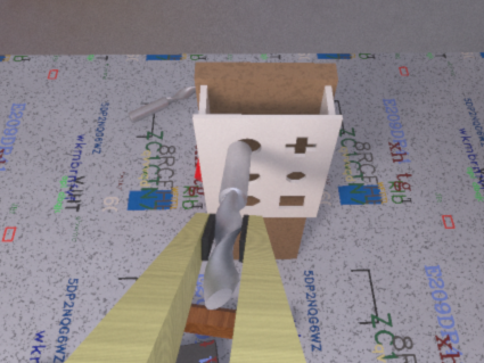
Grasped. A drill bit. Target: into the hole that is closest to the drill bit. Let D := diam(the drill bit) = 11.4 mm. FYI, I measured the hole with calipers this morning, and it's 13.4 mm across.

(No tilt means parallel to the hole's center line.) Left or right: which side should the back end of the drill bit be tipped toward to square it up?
Right
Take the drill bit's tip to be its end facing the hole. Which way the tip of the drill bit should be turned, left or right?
It should be turned to the left.
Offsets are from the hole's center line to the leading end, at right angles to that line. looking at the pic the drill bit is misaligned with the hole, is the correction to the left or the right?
to the right
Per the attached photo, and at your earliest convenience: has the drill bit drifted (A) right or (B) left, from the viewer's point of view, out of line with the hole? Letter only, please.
B
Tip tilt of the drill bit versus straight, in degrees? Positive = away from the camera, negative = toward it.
+24°
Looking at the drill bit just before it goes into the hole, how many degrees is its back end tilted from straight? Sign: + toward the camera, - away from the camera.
+24°
